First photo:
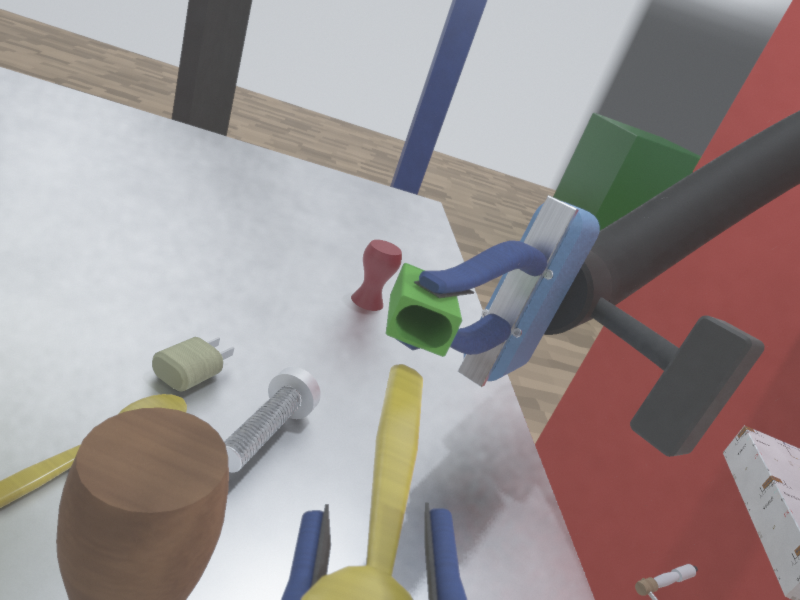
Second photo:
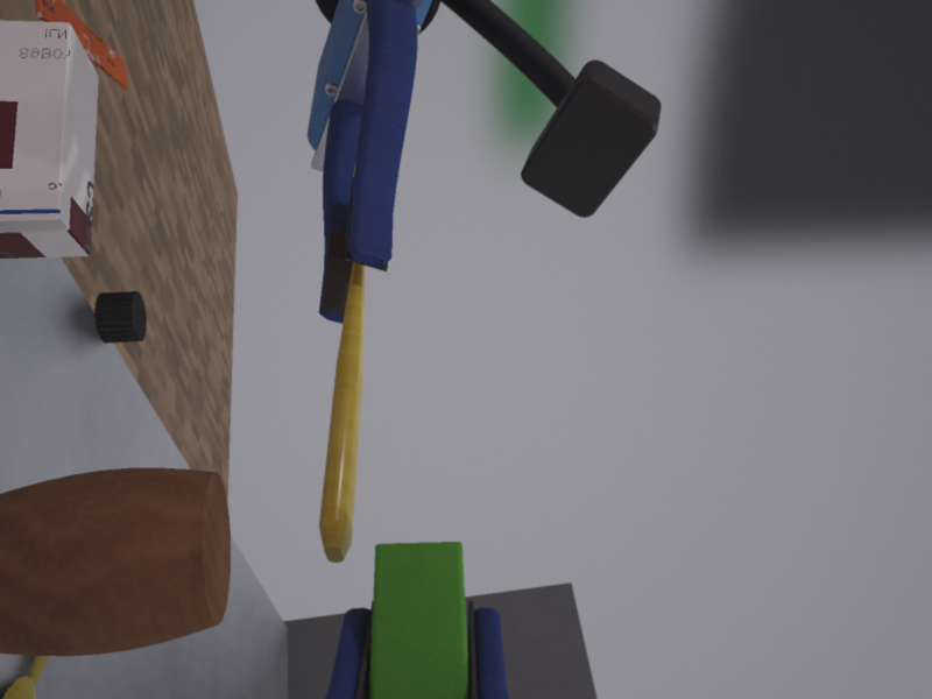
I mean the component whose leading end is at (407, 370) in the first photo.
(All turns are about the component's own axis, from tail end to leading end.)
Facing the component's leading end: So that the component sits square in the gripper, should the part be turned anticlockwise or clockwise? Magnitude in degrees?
26° clockwise

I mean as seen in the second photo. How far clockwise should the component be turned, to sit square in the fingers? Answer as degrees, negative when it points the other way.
26
